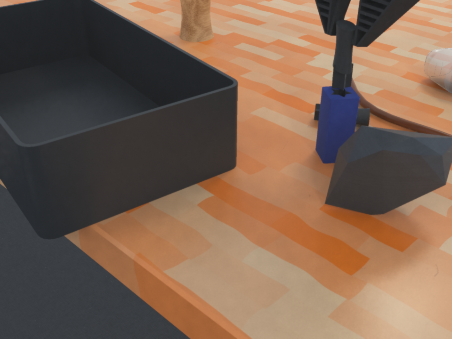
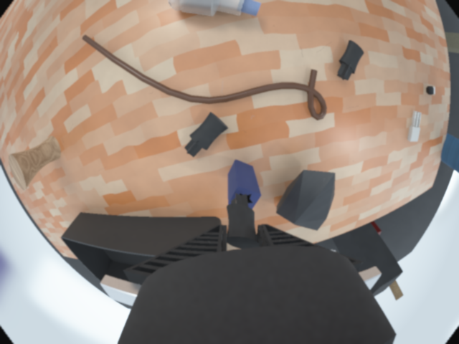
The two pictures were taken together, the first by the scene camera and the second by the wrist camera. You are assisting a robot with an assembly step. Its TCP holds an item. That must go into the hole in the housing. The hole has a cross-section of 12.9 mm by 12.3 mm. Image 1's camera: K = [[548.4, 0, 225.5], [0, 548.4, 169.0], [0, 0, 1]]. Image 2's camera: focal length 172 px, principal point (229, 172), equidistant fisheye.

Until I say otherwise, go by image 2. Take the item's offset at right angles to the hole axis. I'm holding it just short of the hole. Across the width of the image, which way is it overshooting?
To the left.
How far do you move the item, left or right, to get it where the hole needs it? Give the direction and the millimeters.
3.2 mm right
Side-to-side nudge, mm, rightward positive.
3.2 mm
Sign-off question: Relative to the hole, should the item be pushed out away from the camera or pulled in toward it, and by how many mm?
Out away from the camera, 3.0 mm
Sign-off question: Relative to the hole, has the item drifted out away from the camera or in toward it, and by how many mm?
In toward the camera, 3.0 mm
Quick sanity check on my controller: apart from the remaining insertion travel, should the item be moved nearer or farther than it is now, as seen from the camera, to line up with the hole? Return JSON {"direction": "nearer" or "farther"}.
{"direction": "farther"}
